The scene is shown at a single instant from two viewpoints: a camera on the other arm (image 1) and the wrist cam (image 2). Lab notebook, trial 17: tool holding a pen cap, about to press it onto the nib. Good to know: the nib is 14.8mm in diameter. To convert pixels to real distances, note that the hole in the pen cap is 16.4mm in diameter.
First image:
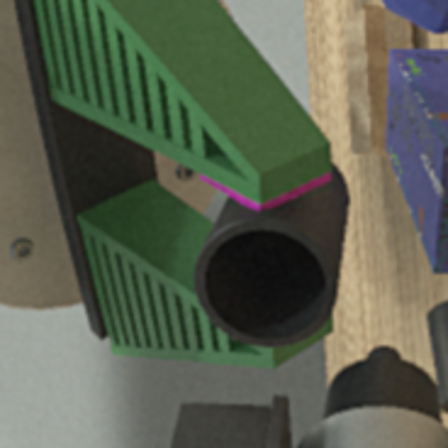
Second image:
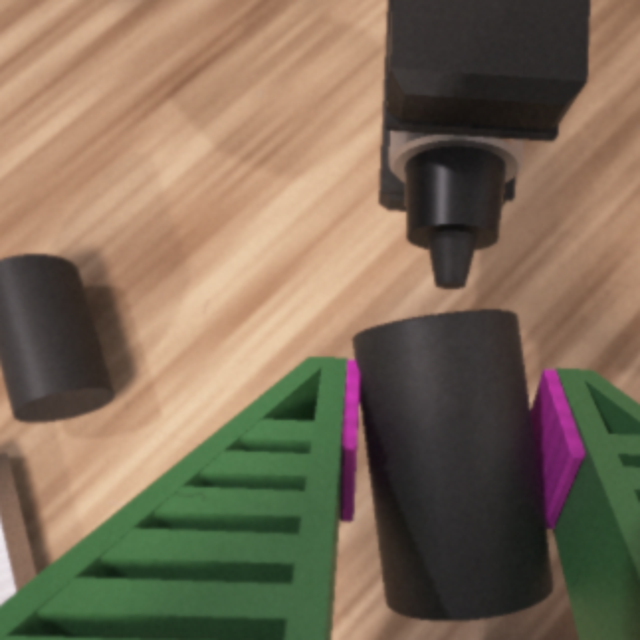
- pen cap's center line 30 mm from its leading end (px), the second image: (467, 582)
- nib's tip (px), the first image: (384, 358)
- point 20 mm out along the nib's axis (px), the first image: (386, 264)

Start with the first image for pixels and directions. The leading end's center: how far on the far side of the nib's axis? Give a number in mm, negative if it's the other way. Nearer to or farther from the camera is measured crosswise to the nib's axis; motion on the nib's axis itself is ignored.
-2.3
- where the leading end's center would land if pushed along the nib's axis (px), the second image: (436, 253)
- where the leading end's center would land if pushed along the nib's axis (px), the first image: (255, 329)
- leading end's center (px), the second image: (433, 326)

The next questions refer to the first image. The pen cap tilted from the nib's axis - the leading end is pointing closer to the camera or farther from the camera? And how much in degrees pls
closer, 10 deg
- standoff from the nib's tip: 8.7 mm
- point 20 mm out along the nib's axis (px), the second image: (444, 423)
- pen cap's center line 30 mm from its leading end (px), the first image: (291, 201)
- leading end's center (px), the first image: (265, 286)
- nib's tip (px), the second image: (450, 285)
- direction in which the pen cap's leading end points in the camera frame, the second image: [-0.13, -0.99, 0.02]

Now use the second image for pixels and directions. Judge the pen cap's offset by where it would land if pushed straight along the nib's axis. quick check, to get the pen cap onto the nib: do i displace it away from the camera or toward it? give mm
away from the camera, 16.3 mm

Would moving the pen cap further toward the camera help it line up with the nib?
No
